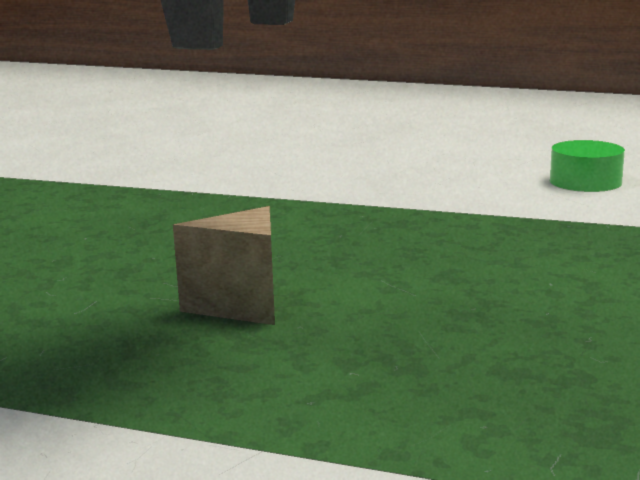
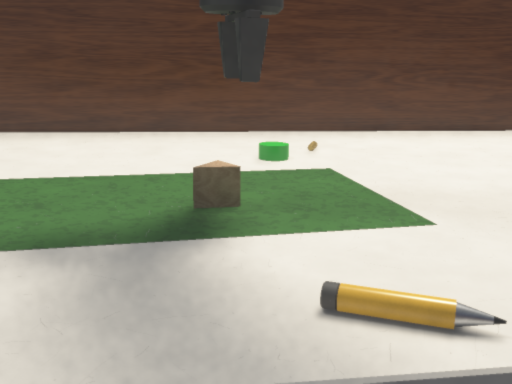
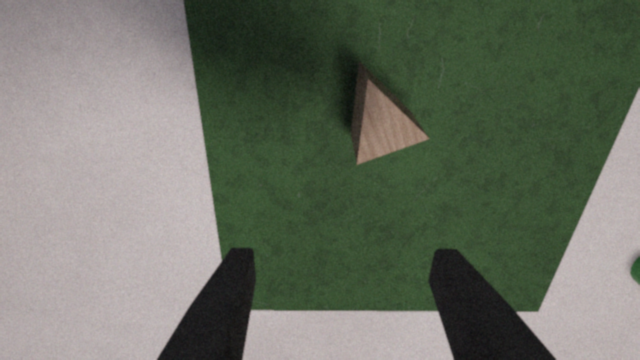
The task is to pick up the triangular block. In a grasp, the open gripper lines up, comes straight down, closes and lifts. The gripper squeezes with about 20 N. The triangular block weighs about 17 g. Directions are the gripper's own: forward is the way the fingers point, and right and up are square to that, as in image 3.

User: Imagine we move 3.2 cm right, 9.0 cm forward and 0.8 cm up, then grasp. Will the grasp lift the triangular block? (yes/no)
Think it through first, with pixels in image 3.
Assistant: Open fingertips: (339, 133) and (447, 134)
Their height above the table: 2.6 cm
Way in: clear.
The fingers overlap it by 1.2 cm from their tips.
Width at the pads: 3.3 cm
Once gripped, the pads press on it head-on.
Weight: about 17 g
Center of mass: (379, 115), 0.8 cm horizontally from the middle of where it's gripped
The pads can hold that.
Answer: yes

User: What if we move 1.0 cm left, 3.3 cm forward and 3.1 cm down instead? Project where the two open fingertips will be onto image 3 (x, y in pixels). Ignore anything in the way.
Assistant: (248, 265) and (377, 266)

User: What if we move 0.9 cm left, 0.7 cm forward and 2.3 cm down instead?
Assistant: (237, 298) and (392, 299)
